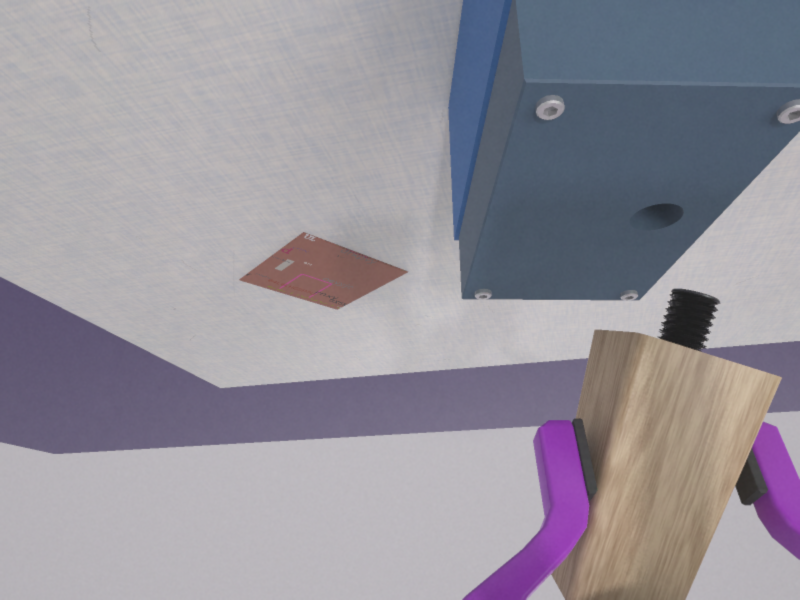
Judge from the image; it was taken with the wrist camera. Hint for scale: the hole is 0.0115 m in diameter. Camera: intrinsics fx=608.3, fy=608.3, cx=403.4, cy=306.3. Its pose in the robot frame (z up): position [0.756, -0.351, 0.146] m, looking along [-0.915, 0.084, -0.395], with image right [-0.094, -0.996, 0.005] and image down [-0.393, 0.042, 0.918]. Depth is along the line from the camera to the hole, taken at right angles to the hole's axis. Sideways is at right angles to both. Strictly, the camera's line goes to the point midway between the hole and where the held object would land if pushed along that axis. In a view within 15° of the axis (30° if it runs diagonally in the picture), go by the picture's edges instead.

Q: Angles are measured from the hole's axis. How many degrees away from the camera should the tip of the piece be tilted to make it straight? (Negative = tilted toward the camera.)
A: 12°

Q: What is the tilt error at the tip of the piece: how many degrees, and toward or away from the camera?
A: 12° toward the camera

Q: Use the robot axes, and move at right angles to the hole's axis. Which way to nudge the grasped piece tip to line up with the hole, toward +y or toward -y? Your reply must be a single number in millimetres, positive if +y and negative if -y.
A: 4.4

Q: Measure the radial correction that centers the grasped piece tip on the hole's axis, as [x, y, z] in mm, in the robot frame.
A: [-1.5, 4.4, 0.0]

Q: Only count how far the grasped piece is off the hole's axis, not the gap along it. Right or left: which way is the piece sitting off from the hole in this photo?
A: right

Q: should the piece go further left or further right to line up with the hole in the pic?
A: further left

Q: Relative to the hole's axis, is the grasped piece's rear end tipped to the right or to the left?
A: left

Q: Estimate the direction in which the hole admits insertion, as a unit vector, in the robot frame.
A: [0.00, 0.00, -1.00]

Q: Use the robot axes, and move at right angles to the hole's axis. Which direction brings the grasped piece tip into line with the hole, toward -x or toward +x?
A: -x

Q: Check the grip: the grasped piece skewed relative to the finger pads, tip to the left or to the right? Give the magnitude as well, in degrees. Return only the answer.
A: 17° right

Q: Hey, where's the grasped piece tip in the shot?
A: (695, 294)

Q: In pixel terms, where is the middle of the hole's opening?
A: (656, 217)

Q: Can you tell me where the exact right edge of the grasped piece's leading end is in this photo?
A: (720, 300)

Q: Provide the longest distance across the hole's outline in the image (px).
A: 55

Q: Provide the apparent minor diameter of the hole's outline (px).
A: 24

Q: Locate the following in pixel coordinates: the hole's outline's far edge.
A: (659, 229)

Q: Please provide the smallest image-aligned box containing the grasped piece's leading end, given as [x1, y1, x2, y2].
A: [671, 287, 720, 301]

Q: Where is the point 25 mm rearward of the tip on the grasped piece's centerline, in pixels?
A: (660, 408)

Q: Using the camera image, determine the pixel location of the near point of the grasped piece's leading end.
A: (693, 290)

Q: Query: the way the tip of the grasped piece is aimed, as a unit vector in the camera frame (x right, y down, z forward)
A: [0.30, -0.95, 0.01]

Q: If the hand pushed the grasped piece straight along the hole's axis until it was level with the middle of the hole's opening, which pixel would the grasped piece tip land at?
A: (678, 212)

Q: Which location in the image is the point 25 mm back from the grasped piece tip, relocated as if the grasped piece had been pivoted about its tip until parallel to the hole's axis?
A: (720, 412)
